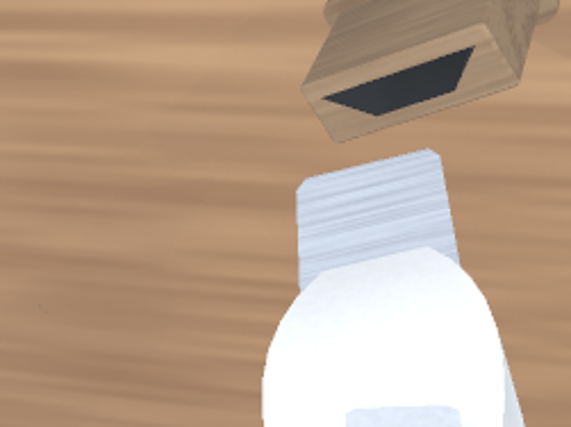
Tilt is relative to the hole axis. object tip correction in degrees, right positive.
20
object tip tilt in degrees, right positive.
-20
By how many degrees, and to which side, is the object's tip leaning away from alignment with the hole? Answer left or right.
20 degrees, left
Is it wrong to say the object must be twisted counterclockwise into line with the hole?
No
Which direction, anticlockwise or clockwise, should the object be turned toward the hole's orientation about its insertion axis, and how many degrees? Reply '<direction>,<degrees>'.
anticlockwise,18
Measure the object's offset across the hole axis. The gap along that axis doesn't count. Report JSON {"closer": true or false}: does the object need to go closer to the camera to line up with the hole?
{"closer": true}
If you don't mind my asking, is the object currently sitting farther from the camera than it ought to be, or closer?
farther
